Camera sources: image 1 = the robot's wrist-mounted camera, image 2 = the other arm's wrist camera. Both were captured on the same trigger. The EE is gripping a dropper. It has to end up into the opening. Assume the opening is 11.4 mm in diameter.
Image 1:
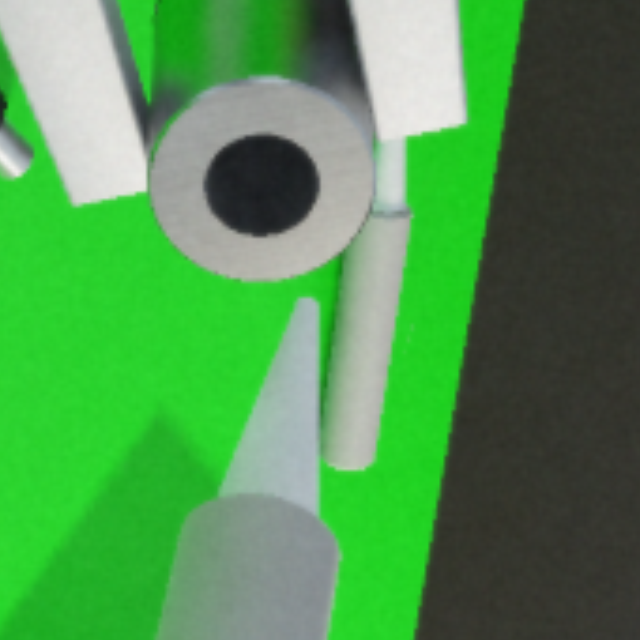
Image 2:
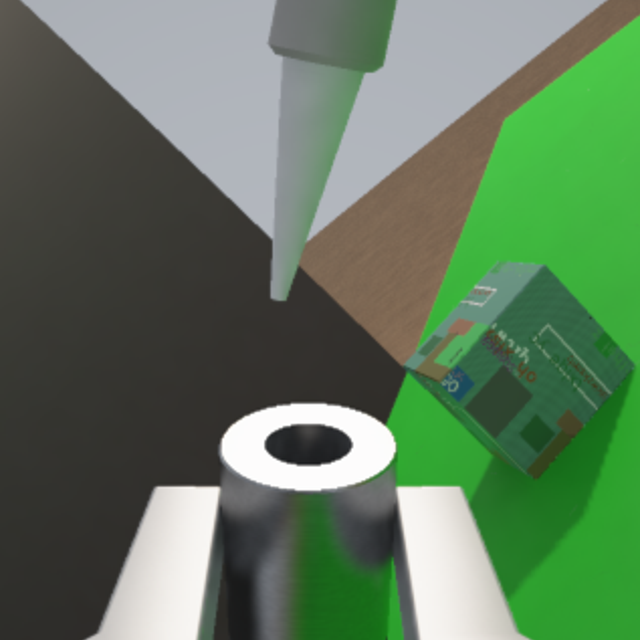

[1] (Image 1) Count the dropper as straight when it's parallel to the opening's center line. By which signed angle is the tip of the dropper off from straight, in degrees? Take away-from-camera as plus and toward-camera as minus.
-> -8°
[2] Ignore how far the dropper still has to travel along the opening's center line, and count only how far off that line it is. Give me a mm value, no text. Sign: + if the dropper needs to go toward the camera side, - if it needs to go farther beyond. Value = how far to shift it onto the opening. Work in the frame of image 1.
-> 0.8
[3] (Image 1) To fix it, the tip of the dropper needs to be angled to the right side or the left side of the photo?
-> It needs to be angled to the left side.
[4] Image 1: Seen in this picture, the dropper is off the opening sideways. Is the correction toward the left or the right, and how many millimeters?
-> Toward the left, 3.8 mm
